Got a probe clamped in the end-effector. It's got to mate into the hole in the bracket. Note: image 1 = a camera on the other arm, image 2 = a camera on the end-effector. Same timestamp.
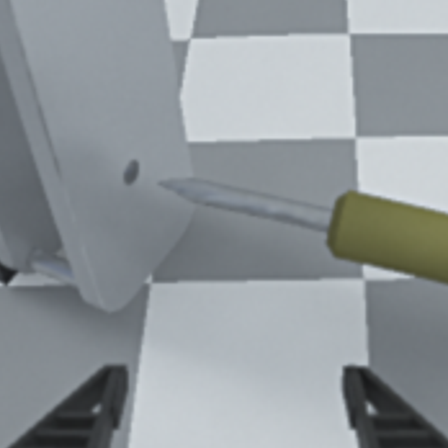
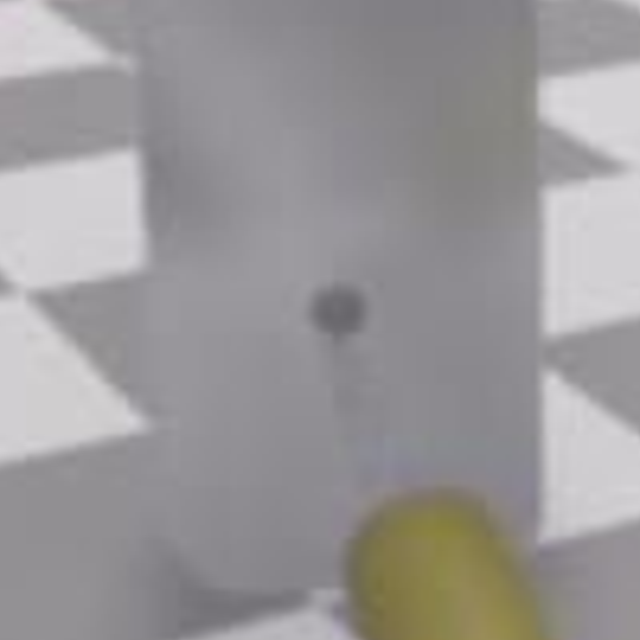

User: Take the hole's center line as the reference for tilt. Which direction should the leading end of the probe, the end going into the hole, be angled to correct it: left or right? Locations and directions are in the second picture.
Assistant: right
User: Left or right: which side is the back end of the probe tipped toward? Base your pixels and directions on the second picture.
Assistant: Right
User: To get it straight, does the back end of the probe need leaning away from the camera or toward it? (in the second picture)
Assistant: Toward the camera
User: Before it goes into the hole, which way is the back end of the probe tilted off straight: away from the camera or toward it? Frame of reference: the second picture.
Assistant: The back end is tilted 4° away from the camera.
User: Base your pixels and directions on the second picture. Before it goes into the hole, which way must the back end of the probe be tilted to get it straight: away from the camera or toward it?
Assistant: The back end must be tilted 4° toward the camera.
